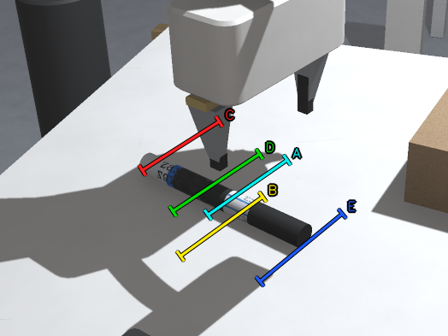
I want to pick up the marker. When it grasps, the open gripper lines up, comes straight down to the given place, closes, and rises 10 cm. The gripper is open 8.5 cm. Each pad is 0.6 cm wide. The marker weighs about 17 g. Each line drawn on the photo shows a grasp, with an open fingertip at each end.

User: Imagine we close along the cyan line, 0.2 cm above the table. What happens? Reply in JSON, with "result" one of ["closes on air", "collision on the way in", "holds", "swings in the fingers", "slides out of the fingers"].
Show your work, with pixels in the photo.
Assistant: Open fingertips: [208, 214] and [287, 160]
Way in: clear.
The fingers overlap it by 1.4 cm from their tips.
Width at the pads: 1.5 cm
Once gripped, the pads press on it head-on.
Weight: about 17 g
Center of mass: [220, 197], 0.1 cm horizontally from the middle of where it's gripped
The pads can hold that.
Answer: {"result": "holds"}
